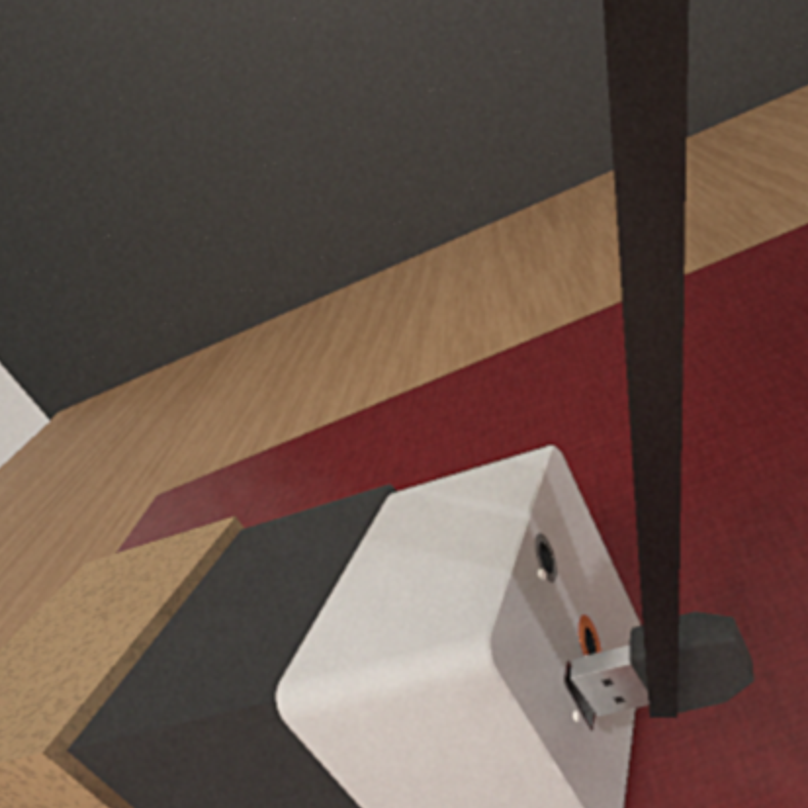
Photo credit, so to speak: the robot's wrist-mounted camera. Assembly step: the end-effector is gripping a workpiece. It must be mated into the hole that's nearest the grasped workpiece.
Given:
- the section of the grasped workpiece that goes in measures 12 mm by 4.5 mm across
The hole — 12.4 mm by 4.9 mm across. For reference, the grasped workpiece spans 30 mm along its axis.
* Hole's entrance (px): (580, 696)
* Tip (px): (585, 688)
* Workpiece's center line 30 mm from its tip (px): (743, 649)
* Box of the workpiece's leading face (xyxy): [570, 659, 599, 717]
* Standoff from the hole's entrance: 1.7 mm
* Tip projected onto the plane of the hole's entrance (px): (576, 690)
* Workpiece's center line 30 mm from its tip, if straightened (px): (744, 653)
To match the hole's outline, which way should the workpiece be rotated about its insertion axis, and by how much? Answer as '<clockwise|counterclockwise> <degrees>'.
clockwise 8
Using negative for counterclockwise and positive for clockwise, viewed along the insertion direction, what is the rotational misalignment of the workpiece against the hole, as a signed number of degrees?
-8°
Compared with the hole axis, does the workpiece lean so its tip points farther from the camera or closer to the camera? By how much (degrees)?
0 degrees
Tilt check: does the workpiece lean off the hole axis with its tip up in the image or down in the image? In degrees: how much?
Down, 1 degree
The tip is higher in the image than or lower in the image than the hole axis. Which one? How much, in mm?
Higher, 1.2 mm
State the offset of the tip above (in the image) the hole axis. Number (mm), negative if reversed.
1.2
